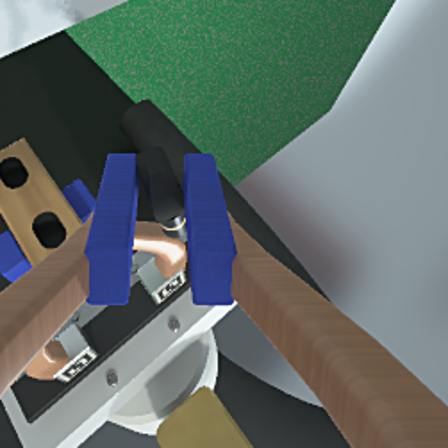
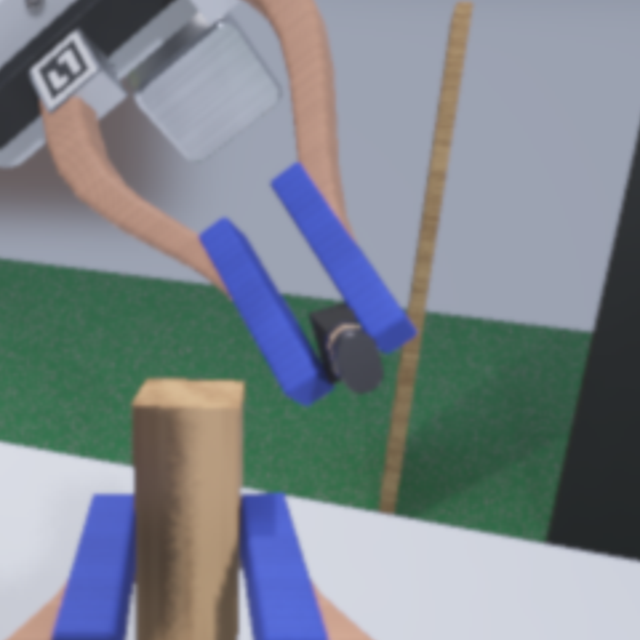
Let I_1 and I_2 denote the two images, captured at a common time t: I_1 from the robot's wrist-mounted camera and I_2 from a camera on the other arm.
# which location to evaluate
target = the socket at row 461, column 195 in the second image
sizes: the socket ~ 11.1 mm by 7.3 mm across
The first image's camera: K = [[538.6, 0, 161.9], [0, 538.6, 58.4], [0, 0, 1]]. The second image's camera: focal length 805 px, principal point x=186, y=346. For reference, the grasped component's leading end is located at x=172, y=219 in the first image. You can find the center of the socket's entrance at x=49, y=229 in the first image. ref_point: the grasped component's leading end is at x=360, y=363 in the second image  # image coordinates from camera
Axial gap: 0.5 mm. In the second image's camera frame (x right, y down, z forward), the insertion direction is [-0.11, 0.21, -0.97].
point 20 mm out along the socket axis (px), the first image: x=31, y=193
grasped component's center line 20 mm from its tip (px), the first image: x=160, y=184
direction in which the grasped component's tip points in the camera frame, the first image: [0.15, 0.63, 0.76]
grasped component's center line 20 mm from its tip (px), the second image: x=338, y=342
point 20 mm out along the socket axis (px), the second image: x=205, y=425
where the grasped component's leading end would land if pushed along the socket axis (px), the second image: x=361, y=364
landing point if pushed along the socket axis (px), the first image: x=172, y=220

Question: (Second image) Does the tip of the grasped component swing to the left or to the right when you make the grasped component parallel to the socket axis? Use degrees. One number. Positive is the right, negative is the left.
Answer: -6

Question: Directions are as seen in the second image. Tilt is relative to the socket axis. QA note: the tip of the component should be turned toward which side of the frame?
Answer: Left

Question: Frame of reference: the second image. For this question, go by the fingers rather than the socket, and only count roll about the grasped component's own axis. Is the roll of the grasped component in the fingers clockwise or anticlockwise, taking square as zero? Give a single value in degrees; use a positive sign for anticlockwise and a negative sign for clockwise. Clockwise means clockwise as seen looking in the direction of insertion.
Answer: 20

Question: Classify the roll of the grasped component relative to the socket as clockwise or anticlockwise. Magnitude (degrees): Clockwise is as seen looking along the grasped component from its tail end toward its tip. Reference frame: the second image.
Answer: clockwise, 17°

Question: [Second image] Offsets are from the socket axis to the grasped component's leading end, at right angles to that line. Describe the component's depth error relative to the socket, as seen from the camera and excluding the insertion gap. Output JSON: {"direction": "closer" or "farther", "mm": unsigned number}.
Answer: {"direction": "closer", "mm": 17}
